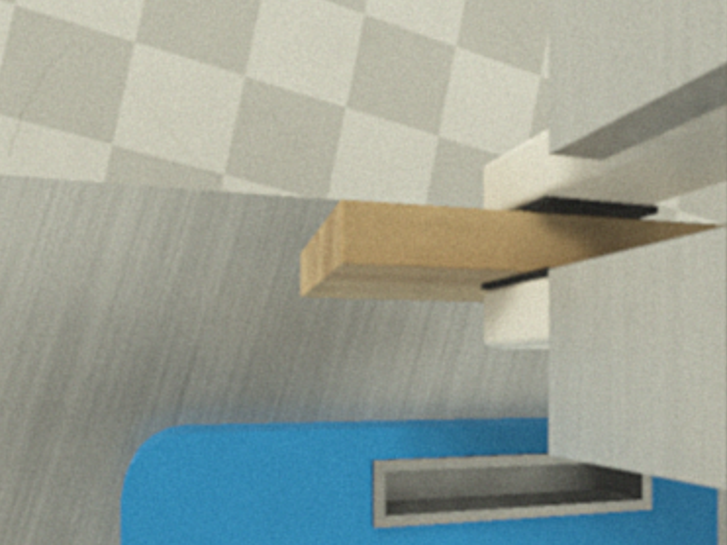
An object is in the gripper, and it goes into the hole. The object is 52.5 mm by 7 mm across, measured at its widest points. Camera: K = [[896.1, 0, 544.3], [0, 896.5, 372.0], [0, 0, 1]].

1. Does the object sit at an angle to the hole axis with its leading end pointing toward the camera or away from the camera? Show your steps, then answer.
Leading end at (461, 281)
30 mm back along its center line: (519, 260)
If it were straight, that would be at (528, 260)
The difference has a component of 8.9 px toward the camera
At about 6.82 px/mm, that's 8.9 / 6.82 = 1.3 mm
Its tail end leans asin(1.3 / 30) = 2° that way, so its leading end points away from the camera
=> away
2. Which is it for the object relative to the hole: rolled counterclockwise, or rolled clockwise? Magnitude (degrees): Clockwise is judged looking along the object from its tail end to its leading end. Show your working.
Across its leading end, its midline runs from (461, 301) to (461, 260)
Matched to the hole, that would run from (461, 301) to (461, 260)
So it's rolled about 0°
=> 0°
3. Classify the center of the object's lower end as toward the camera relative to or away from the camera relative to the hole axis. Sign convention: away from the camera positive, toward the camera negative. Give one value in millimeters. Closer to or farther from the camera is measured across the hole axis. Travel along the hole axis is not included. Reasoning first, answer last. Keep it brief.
Leading end at (461, 281), hole at (521, 486)
Gap along the axis ≈ 18.2 mm
Pushed straight in, it lands at (432, 290)
Its miss has a component of 101.0 px toward the camera
Scale that way ≈ 4.98 px/mm
Offset = 101.0 / 4.98 = 20.3 mm
=> -20.3
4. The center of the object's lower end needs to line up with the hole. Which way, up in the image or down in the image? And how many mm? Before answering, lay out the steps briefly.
Leading end at (461, 281), hole at (521, 486)
Gap along the axis ≈ 18.2 mm
Pushed straight in, it lands at (432, 290)
Its miss has a component of 190.7 px up in the image
Scale that way ≈ 5.24 px/mm
Offset = 190.7 / 5.24 = 36.4 mm
=> down, 36.4 mm
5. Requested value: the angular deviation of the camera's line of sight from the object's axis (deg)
16°
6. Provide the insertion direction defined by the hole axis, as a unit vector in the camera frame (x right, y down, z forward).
[-0.39, 0.00, 0.92]
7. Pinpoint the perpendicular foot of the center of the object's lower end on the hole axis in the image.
(559, 498)
